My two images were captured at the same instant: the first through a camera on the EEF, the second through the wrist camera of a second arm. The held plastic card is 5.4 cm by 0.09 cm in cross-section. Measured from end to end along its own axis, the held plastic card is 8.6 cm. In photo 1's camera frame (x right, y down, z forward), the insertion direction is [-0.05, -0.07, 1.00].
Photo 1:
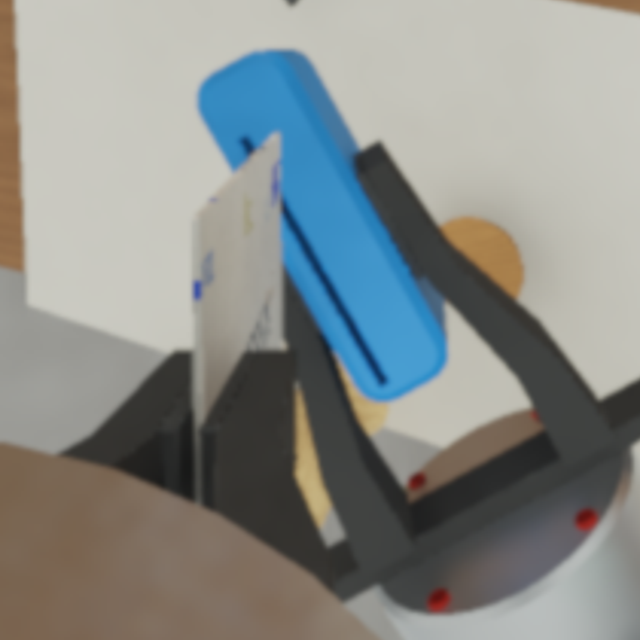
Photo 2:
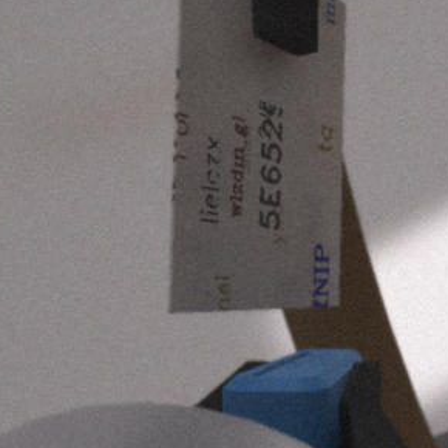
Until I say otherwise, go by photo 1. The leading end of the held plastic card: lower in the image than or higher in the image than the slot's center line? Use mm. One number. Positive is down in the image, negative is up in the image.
+1

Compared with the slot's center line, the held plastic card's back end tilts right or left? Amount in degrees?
1.5° right

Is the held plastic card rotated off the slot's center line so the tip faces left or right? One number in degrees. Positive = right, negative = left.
-1.5

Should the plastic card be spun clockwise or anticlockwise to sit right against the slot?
anticlockwise

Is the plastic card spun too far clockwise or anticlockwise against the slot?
clockwise

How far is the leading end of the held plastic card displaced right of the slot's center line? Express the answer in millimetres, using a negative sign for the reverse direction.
-5

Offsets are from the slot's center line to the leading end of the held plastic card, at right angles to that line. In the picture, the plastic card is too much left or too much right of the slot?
Too much left

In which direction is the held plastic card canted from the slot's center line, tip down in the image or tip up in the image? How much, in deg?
1.5° up

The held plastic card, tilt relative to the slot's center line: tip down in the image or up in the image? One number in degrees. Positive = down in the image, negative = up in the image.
-1.5

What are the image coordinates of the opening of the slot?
[314, 263]

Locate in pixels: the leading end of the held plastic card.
[279, 280]

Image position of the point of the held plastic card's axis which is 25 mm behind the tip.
[263, 316]

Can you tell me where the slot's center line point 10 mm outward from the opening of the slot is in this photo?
[309, 273]

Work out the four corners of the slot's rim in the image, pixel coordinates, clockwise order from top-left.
[240, 142], [248, 138], [387, 380], [379, 385]

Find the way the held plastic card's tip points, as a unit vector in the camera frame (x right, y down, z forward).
[-0.08, -0.10, 0.99]

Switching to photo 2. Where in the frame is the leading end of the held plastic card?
[267, 309]

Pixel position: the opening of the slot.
[285, 361]

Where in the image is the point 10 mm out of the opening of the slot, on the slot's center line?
[286, 318]

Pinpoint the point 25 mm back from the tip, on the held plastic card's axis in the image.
[270, 204]

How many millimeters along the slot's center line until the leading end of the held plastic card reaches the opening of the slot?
12 mm

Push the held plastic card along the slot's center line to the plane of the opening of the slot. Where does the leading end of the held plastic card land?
[266, 360]

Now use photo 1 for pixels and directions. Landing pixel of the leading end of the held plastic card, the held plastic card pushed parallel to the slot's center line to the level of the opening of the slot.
[287, 267]

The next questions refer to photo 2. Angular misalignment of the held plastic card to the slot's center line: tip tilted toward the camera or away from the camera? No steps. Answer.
away

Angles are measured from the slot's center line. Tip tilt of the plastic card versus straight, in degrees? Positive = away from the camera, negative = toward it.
+2.1°
